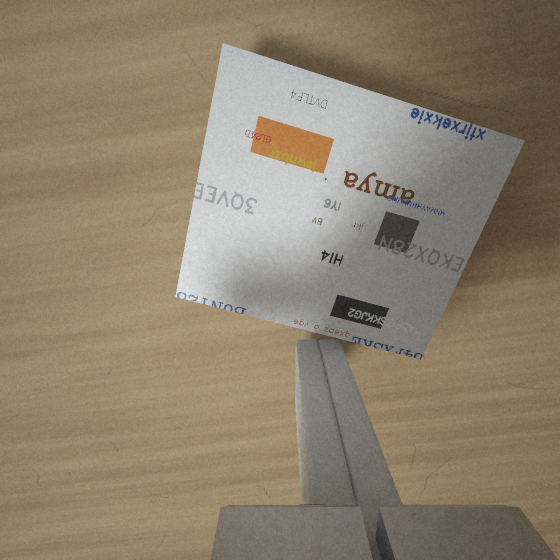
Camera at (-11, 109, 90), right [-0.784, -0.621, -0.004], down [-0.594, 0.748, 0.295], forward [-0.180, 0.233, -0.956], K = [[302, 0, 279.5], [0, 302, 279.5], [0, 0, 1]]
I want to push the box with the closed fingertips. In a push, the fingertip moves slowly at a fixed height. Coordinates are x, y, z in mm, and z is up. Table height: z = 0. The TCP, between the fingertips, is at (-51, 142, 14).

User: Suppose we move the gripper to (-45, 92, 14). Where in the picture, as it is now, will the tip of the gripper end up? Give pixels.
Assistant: (429, 220)

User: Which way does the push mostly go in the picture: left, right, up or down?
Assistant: up

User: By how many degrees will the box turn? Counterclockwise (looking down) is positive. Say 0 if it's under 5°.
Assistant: 47
